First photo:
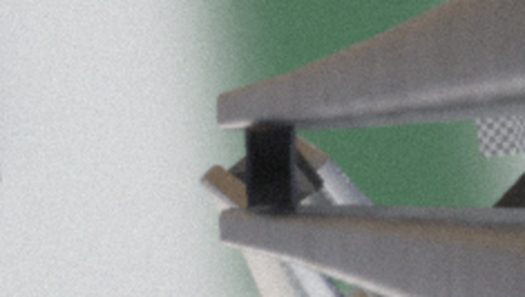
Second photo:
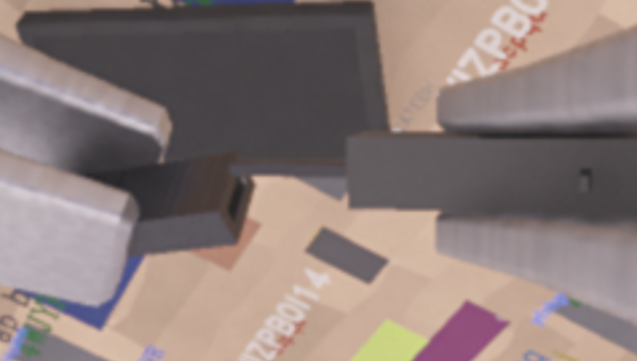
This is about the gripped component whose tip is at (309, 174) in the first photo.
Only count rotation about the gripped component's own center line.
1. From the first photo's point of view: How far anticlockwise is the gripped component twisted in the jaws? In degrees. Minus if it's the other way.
-7

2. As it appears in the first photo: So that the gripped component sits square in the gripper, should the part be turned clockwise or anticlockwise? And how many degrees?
7° anticlockwise
